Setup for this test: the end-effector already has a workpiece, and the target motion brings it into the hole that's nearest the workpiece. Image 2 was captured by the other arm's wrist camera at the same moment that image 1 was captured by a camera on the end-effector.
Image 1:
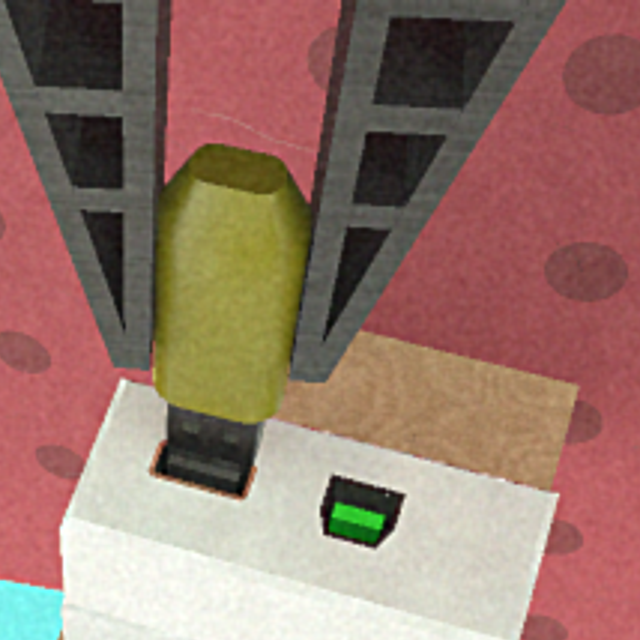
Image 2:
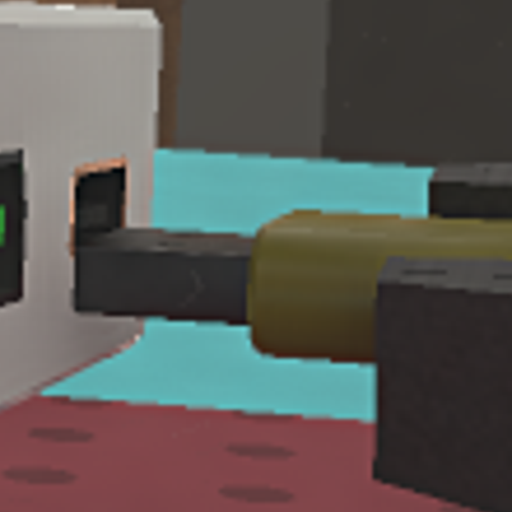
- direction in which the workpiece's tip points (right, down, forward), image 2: [-0.95, -0.01, 0.32]
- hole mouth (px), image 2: [99, 205]
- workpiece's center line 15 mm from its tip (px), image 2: [317, 283]
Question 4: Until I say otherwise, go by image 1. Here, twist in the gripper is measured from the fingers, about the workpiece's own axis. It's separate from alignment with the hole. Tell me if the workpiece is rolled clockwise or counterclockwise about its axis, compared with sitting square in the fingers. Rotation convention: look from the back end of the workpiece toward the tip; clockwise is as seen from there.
clockwise
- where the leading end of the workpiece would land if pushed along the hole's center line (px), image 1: [213, 444]
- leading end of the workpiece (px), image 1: [213, 443]
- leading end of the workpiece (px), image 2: [98, 268]
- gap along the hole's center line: 0.000 m
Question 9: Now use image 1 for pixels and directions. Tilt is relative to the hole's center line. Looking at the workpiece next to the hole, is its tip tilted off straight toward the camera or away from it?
Its tip is tilted off away from the camera.
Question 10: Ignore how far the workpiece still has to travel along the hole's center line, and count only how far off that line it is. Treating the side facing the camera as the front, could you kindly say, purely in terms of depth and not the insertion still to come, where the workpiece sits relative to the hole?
Behind it
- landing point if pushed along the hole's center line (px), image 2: [95, 267]
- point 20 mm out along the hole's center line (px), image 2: [394, 231]
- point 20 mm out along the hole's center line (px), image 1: [211, 372]
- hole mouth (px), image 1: [202, 470]
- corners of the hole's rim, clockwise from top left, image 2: [75, 175], [125, 165], [122, 232], [71, 248]
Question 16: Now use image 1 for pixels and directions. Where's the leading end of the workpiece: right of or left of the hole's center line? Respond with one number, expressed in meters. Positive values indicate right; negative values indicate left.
0.001
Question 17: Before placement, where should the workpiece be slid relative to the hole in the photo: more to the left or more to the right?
It should be slid more to the left.
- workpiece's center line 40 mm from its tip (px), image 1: [233, 226]
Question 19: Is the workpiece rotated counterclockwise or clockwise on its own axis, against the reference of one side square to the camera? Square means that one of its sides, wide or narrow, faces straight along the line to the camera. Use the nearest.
clockwise
